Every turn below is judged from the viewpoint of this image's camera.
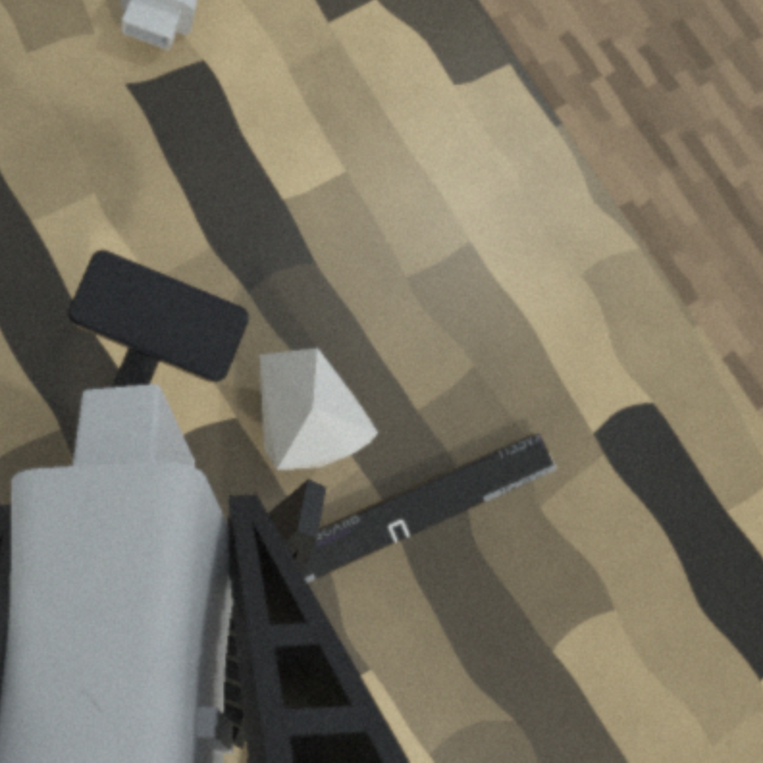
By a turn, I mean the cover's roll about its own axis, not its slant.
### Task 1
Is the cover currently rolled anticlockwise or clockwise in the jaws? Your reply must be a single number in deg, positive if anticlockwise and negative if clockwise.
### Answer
13
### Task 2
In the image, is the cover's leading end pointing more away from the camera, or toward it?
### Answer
Away
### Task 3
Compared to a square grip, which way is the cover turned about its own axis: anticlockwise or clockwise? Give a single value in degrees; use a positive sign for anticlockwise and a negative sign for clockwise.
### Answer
13
